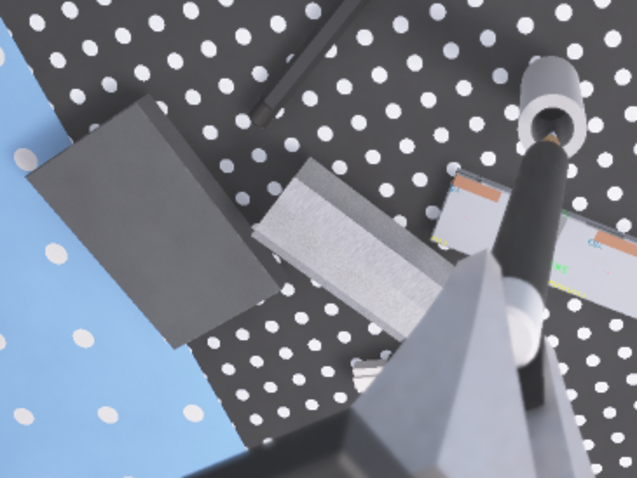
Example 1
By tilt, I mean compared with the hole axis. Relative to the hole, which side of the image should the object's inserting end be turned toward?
Left

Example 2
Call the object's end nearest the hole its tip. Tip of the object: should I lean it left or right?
Left.

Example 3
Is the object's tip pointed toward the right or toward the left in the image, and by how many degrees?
Toward the right, 5°
